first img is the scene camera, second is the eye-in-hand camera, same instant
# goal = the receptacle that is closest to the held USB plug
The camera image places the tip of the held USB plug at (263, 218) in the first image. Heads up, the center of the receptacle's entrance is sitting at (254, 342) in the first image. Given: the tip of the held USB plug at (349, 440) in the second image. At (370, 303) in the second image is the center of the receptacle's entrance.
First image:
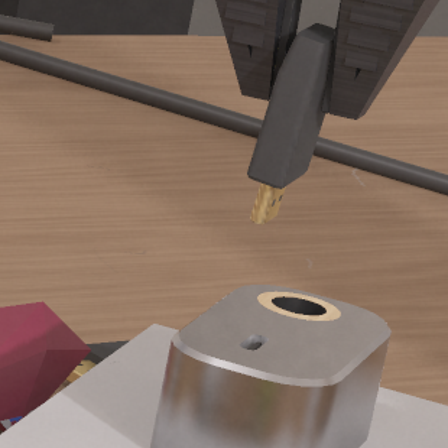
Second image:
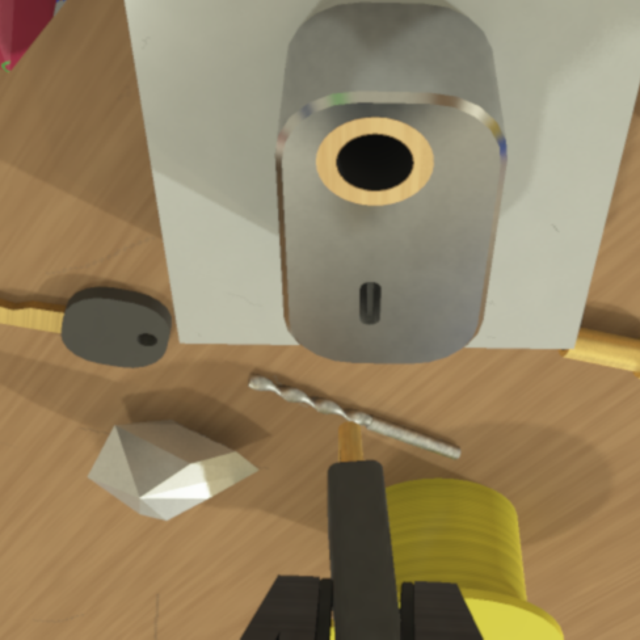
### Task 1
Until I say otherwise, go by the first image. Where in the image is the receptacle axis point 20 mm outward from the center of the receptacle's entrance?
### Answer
(280, 218)
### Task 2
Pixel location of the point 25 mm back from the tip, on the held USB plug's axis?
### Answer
(311, 62)
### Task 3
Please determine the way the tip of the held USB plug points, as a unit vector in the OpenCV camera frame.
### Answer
[-0.25, 0.90, 0.36]
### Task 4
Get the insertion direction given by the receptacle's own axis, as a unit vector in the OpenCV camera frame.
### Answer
[-0.16, 0.93, 0.33]
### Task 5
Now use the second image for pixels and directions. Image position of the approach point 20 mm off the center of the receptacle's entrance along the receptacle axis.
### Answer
(369, 438)
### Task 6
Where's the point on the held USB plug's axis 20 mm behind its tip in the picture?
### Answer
(364, 613)
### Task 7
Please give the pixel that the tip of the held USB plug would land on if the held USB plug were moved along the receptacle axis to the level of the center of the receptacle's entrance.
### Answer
(352, 308)
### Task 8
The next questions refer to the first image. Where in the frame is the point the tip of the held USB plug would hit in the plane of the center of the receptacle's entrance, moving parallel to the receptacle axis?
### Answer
(237, 339)
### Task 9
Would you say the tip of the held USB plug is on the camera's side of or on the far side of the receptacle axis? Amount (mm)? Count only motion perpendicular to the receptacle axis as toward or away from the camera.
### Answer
Camera's side, 0.5 mm
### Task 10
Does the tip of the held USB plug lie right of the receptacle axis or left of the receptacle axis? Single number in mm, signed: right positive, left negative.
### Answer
-2.5
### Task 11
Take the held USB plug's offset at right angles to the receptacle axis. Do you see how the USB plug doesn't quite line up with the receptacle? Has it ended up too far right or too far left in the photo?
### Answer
It's ended up too far left.
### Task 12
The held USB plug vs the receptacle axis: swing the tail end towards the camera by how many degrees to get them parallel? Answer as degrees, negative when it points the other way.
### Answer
-1
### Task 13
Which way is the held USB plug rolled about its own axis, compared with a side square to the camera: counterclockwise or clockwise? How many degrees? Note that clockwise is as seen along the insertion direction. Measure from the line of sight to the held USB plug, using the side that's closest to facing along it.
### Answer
Clockwise, 12°
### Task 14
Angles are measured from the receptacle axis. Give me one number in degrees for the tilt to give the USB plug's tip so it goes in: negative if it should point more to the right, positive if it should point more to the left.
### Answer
-5°
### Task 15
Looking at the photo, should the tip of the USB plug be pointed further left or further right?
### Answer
It should be pointed further right.
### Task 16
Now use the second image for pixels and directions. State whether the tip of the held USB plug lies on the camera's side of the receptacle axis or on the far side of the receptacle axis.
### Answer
Far side
